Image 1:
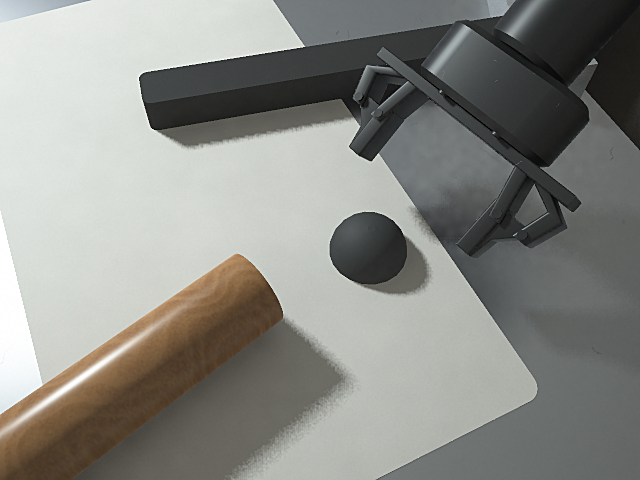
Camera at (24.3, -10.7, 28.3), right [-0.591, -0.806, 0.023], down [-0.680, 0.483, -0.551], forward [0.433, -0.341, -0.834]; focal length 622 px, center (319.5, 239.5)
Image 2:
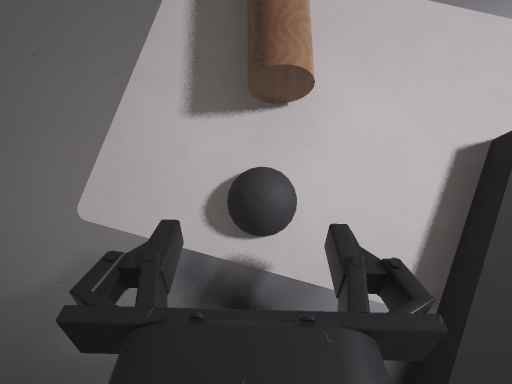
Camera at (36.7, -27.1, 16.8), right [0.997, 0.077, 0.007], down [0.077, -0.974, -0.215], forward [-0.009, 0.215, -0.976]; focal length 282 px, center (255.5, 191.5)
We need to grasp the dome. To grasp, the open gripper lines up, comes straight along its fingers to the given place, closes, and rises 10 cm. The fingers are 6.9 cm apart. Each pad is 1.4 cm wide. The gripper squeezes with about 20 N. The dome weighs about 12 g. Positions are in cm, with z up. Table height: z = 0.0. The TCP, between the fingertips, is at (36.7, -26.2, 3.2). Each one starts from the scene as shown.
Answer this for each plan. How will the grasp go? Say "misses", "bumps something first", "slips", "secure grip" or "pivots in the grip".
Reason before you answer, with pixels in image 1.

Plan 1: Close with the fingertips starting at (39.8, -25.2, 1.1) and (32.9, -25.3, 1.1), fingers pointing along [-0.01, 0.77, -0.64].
Open fingertips: (354, 193) and (440, 281)
Their height above the table: 1.1 cm
Way in: clear.
The fingers overlap it by 0.4 cm from their tips.
They meet a corner or a slope.
That's too steep for friction to hold.
Answer: slips

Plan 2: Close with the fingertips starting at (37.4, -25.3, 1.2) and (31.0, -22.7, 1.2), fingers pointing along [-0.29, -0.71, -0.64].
Open fingertips: (384, 219) and (427, 335)
Their height above the table: 1.2 cm
Way in: a finger hits the dome at (353, 219).
Answer: bumps something first
